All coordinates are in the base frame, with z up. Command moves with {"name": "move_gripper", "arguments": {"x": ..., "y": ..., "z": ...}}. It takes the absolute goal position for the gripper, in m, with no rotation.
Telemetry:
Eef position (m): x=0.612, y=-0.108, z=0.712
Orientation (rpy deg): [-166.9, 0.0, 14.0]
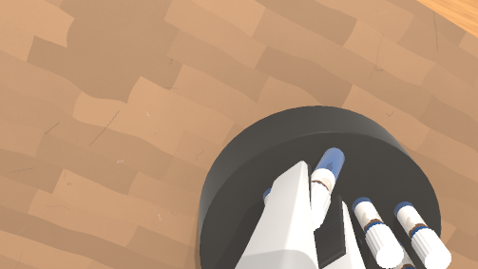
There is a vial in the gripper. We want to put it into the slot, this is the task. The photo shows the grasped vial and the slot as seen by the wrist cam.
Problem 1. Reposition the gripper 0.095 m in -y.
{"name": "move_gripper", "arguments": {"x": 0.612, "y": -0.203, "z": 0.712}}
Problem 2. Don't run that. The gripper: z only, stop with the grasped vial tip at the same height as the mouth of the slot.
{"name": "move_gripper", "arguments": {"x": 0.612, "y": -0.108, "z": 0.706}}
